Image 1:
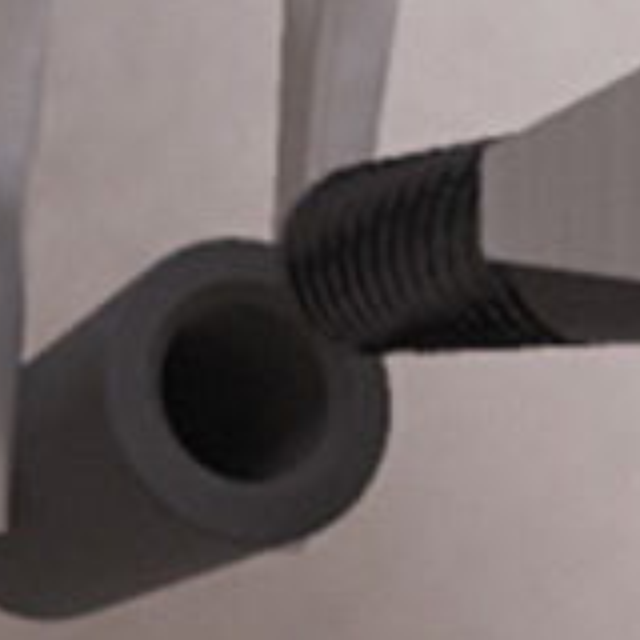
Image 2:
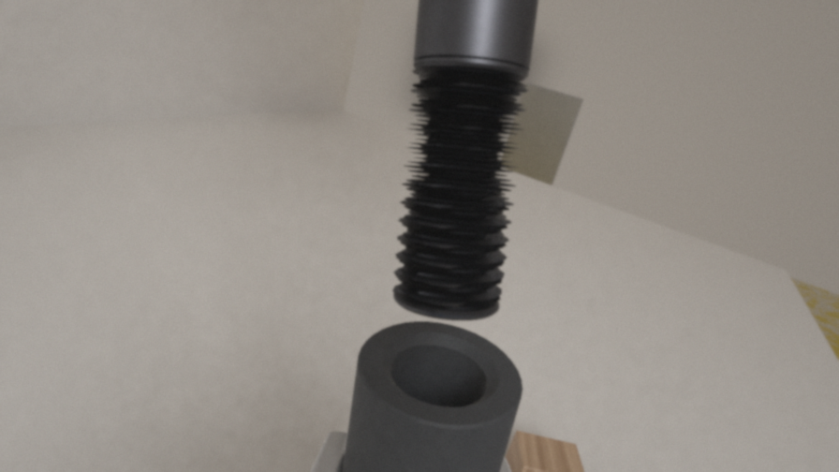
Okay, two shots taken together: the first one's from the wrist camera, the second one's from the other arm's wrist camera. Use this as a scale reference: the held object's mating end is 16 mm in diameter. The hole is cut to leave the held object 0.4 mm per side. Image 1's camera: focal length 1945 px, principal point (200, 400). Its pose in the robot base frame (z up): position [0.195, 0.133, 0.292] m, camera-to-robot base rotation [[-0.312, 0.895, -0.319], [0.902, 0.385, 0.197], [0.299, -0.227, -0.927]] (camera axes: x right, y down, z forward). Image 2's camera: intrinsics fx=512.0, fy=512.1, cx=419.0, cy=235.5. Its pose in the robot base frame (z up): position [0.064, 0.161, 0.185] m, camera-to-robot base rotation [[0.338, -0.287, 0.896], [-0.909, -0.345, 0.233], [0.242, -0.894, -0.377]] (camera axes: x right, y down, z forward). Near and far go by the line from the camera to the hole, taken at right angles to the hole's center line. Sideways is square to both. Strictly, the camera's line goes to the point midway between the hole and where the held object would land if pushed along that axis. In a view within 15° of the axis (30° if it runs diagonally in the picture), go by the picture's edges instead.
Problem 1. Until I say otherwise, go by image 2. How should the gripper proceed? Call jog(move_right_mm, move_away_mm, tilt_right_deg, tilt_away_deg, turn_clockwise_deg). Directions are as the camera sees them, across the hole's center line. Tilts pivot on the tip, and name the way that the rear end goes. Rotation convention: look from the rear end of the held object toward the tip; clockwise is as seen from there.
jog(1.2, 7.6, 5, -12, 0)

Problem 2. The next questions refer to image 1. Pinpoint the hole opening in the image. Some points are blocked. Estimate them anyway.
(253, 388)

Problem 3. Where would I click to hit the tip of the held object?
(356, 261)

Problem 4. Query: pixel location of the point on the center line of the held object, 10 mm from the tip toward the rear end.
(421, 253)

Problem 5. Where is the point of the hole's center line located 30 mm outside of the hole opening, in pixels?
(415, 299)

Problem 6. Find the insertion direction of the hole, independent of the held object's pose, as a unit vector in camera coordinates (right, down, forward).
[-0.38, 0.22, 0.90]

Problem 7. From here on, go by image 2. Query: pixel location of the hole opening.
(440, 365)

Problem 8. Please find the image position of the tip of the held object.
(445, 303)

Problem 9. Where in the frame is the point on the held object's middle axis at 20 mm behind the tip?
(460, 164)

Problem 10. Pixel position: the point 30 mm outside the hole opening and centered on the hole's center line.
(475, 200)

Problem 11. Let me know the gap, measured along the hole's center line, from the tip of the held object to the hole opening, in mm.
16 mm

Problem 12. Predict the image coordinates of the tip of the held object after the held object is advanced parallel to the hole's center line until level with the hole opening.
(427, 392)

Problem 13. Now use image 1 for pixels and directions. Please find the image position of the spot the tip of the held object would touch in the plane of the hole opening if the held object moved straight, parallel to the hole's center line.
(275, 311)
